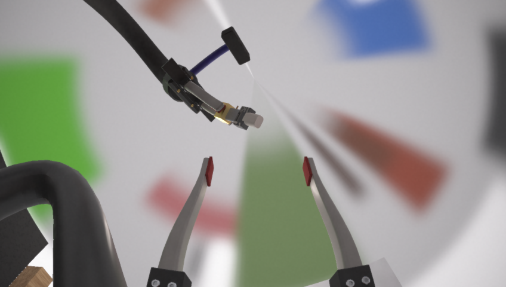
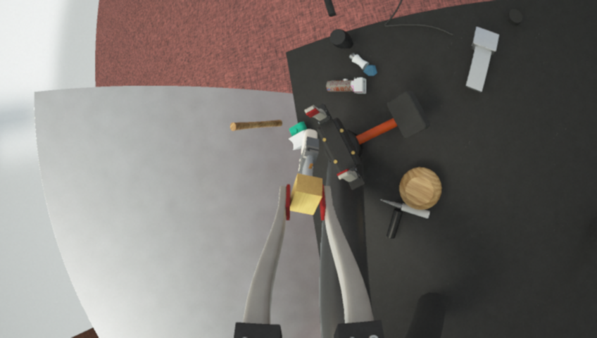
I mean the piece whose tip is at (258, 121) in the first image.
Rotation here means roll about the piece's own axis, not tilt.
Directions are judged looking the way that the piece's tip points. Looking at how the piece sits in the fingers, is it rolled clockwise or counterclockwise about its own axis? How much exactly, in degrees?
13° clockwise
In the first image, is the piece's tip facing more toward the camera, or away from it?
toward
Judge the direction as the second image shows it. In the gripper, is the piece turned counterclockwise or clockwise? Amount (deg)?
13° clockwise
